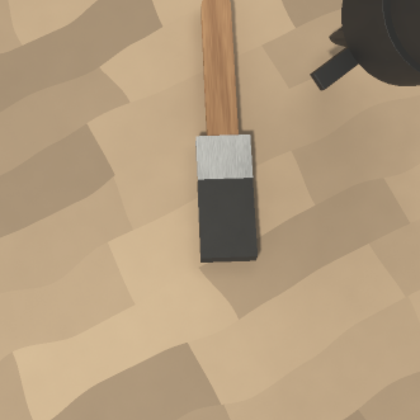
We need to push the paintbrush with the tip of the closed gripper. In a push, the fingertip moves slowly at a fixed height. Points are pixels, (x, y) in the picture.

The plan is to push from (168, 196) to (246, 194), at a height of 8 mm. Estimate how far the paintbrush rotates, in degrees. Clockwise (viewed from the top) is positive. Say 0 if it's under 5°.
-22
